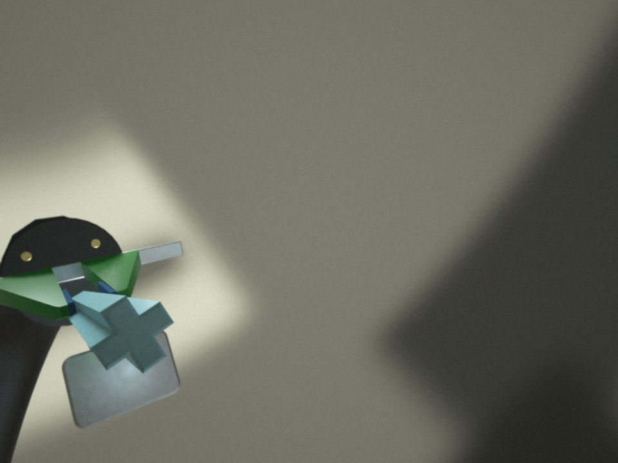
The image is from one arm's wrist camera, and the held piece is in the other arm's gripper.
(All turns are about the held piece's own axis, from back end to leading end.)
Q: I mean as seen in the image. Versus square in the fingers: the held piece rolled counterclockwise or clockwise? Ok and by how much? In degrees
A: 20° counterclockwise
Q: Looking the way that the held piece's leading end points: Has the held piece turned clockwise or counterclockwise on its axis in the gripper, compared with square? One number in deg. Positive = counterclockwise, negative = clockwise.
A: -20
